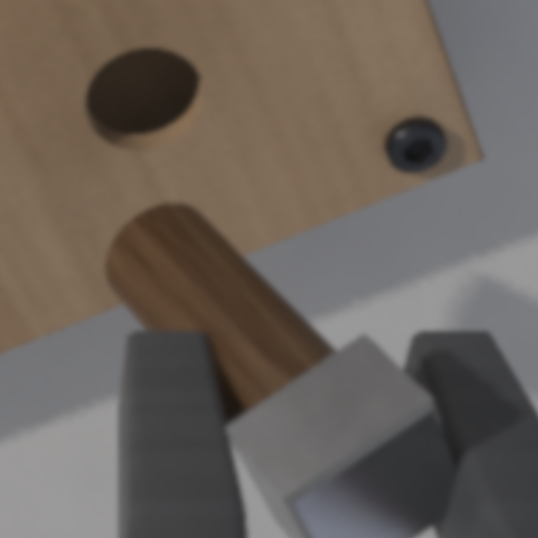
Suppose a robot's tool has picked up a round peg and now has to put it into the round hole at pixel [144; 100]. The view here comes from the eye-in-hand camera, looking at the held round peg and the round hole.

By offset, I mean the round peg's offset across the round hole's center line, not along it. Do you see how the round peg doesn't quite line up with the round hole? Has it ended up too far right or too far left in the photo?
It's ended up too far left.

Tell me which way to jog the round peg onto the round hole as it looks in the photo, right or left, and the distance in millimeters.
Right, 1.8 millimeters

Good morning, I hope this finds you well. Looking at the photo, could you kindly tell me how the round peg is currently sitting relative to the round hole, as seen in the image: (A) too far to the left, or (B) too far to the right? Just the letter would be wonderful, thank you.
A

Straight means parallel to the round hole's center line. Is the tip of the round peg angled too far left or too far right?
Too far left

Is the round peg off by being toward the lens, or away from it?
Away from the lens, 9.2 mm.
